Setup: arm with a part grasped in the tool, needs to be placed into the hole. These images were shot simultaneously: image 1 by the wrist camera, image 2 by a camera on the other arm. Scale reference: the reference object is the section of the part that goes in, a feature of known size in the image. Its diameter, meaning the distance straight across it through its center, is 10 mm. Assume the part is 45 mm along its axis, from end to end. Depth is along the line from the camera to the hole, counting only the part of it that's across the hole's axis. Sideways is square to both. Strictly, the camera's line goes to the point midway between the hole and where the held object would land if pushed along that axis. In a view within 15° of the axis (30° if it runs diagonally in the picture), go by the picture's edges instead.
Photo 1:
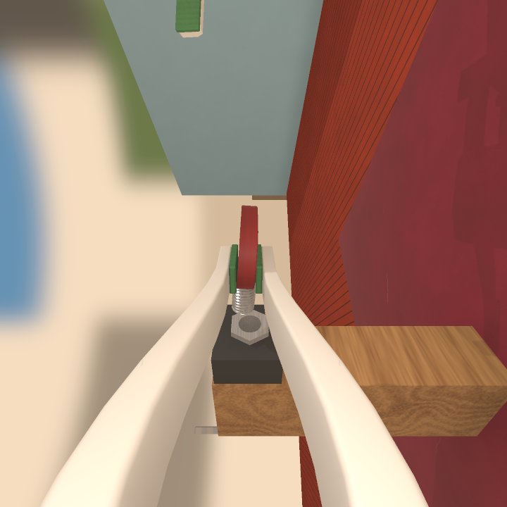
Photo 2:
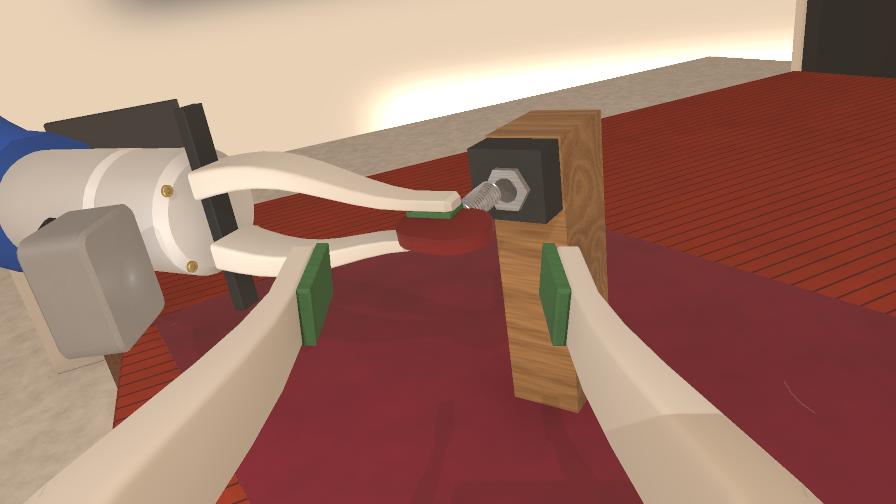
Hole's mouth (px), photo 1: (249,323)
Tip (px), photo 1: (242,307)
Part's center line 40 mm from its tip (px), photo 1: (248,229)
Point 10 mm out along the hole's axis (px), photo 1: (249,307)
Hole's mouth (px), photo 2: (505,190)
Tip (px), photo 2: (490,192)
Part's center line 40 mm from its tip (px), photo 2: (432,239)
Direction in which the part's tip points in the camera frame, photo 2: [0.54, -0.46, 0.70]
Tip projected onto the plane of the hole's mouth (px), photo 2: (503,183)
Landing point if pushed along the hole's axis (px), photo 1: (243,324)
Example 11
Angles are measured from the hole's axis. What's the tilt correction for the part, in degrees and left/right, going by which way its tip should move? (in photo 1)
3.9° right
